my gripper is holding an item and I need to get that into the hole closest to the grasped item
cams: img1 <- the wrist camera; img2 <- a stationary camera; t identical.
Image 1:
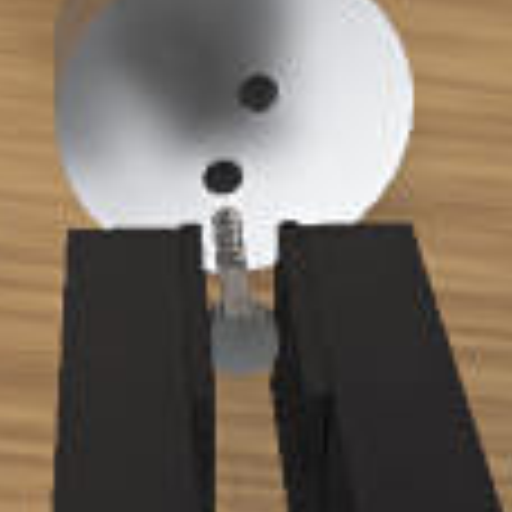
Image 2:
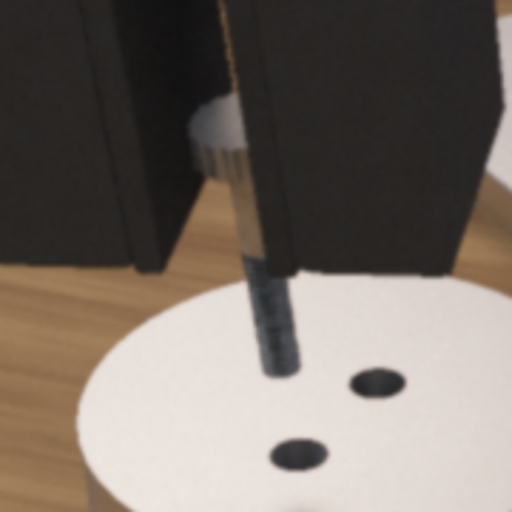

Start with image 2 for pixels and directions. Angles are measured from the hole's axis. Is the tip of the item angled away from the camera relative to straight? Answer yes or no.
yes
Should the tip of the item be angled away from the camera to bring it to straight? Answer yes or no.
no
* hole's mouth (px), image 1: [223, 177]
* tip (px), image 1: [226, 217]
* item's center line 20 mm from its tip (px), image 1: [241, 345]
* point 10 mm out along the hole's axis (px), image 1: [235, 226]
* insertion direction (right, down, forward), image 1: [-0.08, -0.42, 0.90]
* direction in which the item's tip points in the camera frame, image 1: [-0.03, -0.48, 0.88]
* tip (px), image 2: [282, 368]
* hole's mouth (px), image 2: [298, 454]
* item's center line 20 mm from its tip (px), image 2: [240, 121]
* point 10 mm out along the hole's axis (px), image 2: [289, 336]
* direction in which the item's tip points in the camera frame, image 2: [0.09, 0.75, 0.65]
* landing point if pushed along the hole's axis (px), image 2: [289, 457]
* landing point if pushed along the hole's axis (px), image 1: [217, 181]
